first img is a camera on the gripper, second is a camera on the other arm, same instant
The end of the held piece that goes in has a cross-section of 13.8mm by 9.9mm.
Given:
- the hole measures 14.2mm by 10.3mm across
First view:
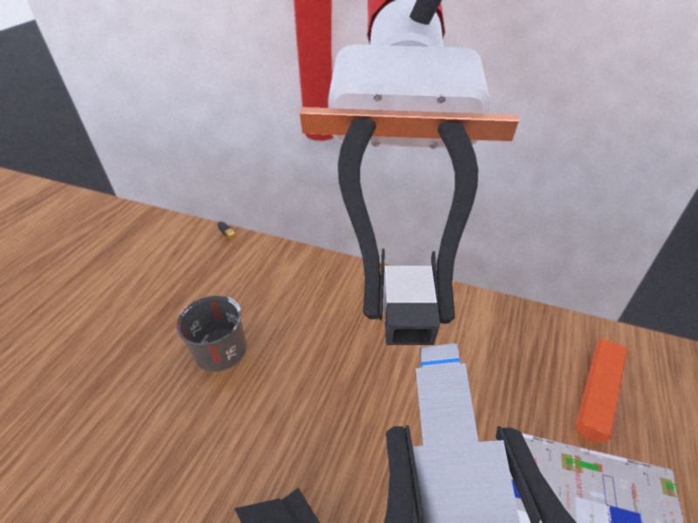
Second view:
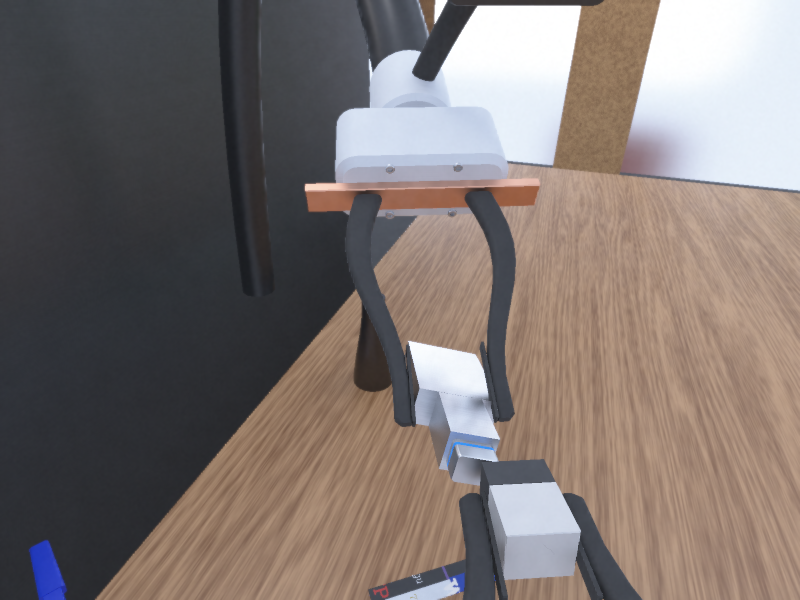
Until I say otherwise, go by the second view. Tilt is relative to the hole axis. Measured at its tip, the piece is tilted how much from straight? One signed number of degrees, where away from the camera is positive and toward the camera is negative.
-2°
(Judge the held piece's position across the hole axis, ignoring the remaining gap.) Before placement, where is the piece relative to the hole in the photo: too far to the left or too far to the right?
It's too far to the left.
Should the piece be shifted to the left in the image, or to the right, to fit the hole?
It should be shifted to the right.
